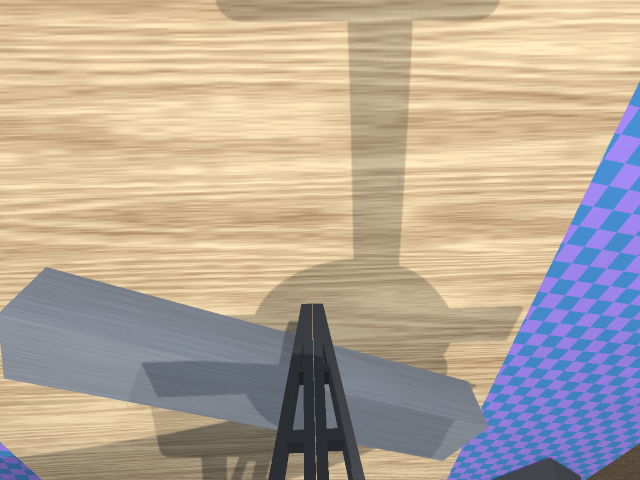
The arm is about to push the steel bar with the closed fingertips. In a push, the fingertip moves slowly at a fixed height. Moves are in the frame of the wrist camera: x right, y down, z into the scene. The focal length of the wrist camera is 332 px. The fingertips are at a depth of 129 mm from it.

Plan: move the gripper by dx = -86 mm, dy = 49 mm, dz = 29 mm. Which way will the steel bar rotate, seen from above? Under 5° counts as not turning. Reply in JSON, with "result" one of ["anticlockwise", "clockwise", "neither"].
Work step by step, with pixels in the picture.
The push goes from [312, 310] to [132, 400].
In the picture, it goes mostly left.
The center of mass is at [277, 380]. Projected to the push's height, it's at [277, 387].
The push's line passes above the center of mass.
Pushing left, above the center of mass, turns it counterclockwise.
Answer: {"result": "anticlockwise"}
